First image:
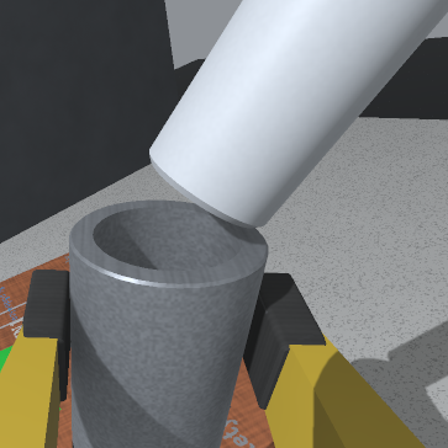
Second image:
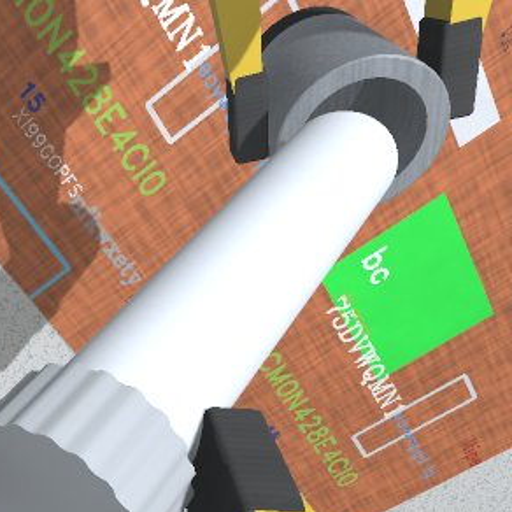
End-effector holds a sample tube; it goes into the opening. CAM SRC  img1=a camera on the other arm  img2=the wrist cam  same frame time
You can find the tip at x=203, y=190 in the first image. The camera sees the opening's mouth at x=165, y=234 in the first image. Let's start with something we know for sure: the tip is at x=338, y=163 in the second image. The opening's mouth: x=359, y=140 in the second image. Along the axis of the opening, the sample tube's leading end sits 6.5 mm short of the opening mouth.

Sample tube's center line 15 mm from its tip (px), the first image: x=275, y=92

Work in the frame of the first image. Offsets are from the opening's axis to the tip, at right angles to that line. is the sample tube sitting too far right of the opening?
yes

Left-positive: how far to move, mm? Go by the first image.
4.6 mm
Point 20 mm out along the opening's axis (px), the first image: x=180, y=93

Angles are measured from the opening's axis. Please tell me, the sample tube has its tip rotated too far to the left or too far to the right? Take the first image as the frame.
Too far to the left.

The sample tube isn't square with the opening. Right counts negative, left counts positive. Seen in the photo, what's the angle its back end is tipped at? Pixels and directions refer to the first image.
-28°
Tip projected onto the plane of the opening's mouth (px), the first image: x=196, y=231

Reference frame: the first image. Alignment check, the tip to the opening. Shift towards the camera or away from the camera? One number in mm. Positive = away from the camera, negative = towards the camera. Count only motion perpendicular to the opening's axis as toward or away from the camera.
-2.1
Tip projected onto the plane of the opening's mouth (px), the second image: x=330, y=152
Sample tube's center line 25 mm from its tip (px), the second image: x=288, y=222
